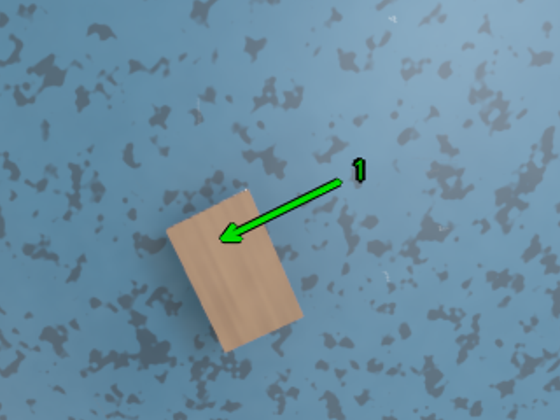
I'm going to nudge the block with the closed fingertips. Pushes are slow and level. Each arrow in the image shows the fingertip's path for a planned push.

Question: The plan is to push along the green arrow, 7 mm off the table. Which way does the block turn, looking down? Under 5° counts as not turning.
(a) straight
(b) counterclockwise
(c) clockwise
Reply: b
